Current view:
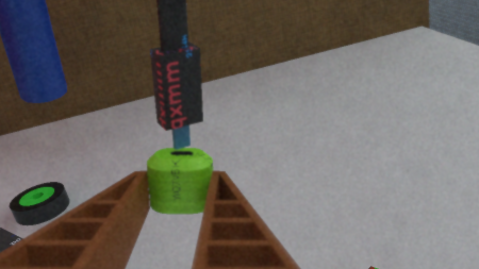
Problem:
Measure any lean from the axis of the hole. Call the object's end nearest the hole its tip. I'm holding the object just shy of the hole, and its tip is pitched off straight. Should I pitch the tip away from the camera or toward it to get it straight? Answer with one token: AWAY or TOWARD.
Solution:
TOWARD
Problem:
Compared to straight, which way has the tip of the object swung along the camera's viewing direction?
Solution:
Away from the camera
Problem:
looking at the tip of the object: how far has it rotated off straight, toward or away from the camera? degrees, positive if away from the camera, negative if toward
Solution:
+6°
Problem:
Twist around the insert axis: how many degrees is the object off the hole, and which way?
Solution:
31°, counterclockwise
